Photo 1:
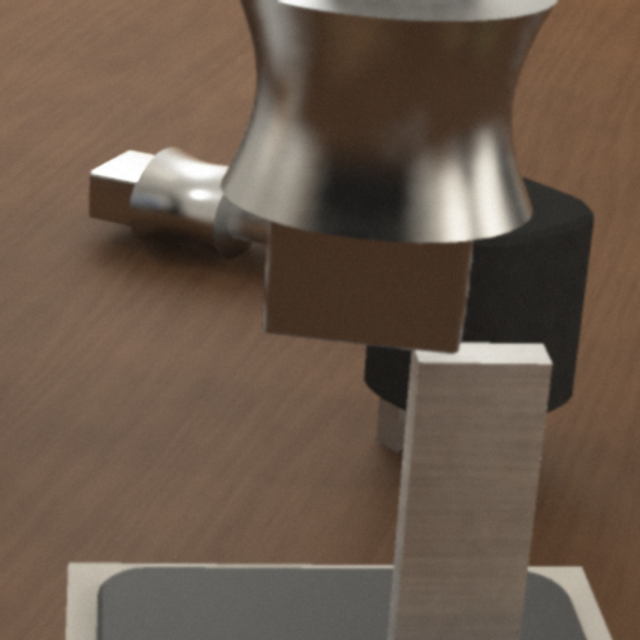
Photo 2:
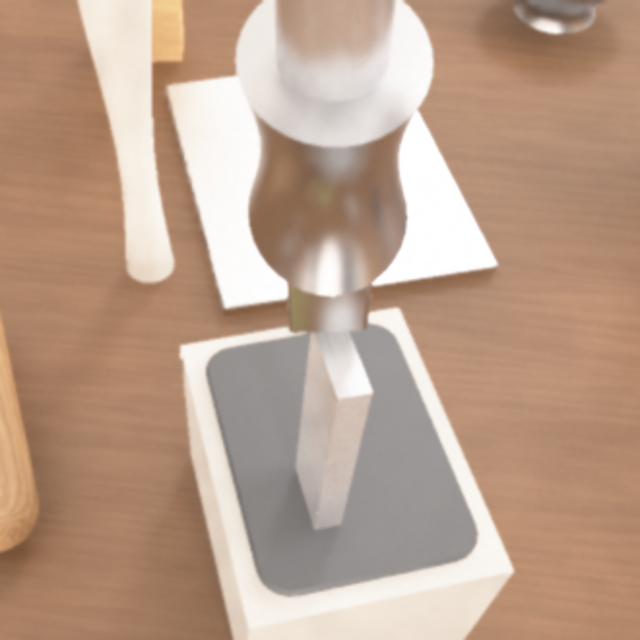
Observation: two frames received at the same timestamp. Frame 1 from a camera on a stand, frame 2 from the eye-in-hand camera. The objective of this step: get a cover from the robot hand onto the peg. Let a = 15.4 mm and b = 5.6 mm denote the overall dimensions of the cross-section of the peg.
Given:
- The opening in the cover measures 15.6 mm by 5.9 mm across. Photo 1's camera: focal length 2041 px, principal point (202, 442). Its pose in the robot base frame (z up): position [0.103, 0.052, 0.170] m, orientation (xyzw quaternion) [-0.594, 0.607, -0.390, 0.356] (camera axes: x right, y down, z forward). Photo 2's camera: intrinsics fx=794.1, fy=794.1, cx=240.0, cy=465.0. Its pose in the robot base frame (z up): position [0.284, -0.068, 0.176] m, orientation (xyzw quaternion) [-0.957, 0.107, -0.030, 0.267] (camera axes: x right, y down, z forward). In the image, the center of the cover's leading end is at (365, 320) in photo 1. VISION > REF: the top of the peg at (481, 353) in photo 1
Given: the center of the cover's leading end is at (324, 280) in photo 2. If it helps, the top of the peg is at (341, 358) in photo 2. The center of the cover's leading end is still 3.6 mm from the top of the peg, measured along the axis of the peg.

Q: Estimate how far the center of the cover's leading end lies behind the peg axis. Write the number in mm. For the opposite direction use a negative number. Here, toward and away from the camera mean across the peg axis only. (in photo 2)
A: 13.0
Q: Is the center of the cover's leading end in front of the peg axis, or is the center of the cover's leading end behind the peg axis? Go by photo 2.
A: Behind
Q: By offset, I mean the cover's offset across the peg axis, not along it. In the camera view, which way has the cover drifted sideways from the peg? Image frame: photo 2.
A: To the left
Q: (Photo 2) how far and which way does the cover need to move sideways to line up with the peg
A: 4.6 mm right
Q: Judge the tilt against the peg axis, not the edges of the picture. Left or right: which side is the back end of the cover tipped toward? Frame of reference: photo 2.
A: Left
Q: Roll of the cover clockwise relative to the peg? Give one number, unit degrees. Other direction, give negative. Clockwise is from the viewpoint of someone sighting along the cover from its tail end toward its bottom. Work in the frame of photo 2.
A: 13
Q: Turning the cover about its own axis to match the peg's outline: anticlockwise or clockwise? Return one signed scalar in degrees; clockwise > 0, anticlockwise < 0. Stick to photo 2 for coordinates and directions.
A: -13
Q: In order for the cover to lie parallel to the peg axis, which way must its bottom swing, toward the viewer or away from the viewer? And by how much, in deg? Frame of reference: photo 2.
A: Toward, 1 degree
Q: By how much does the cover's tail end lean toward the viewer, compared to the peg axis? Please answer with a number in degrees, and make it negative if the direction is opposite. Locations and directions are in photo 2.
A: 1
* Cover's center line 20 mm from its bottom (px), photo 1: (378, 158)
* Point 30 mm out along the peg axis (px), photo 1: (507, 101)
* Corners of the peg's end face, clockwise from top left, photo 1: (412, 342), (542, 344), (552, 363), (419, 362)
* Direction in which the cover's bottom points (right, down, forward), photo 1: [-0.03, 0.86, 0.50]
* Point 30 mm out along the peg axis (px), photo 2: (366, 211)
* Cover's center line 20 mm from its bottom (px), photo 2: (327, 183)
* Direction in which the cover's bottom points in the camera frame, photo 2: [0.07, 0.50, 0.86]
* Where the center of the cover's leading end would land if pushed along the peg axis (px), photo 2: (322, 295)
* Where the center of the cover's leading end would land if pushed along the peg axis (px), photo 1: (363, 348)
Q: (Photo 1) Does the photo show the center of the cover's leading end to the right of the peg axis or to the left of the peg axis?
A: Left
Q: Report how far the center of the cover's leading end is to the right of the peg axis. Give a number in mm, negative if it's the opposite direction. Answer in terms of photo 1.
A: -13.7
